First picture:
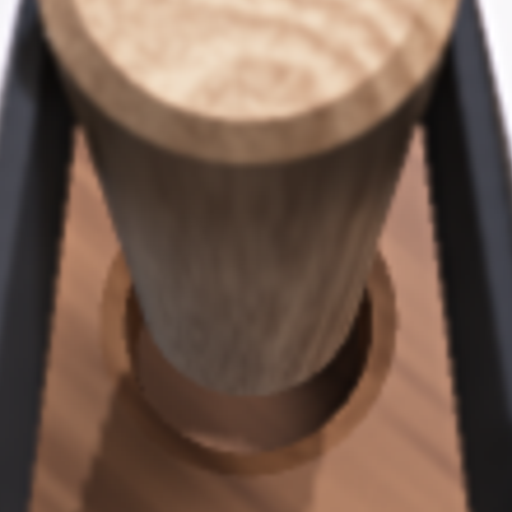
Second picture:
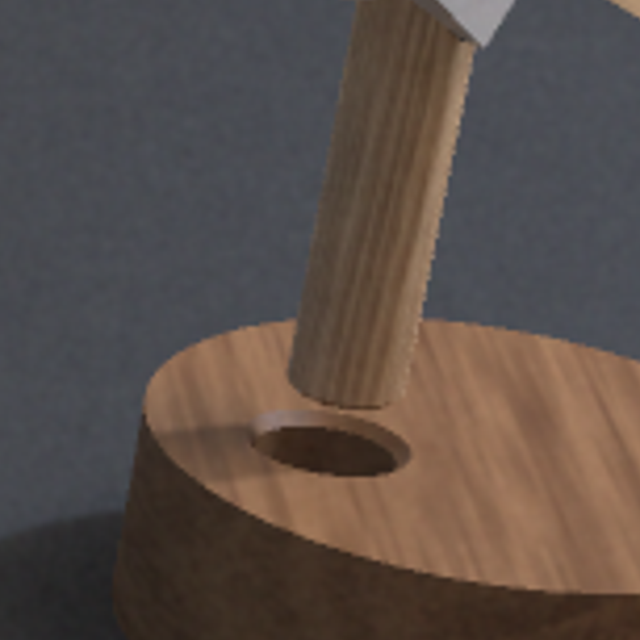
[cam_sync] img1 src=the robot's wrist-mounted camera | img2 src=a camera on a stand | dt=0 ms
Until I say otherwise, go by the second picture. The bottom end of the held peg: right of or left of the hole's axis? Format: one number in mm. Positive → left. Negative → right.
-1
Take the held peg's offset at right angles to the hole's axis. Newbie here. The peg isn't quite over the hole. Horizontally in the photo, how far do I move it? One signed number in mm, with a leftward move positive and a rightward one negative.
+1 mm
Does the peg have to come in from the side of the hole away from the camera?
Yes
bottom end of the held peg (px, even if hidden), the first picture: (249, 284)
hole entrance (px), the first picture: (248, 317)
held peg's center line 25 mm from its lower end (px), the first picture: (249, 210)
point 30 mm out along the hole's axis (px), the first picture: (248, 239)
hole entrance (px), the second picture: (327, 442)
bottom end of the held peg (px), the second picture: (344, 391)
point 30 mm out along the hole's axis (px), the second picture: (368, 230)
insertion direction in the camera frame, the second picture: [-0.07, 0.87, 0.49]
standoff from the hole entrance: 7 mm
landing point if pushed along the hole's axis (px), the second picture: (334, 441)
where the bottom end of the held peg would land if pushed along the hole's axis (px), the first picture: (249, 300)
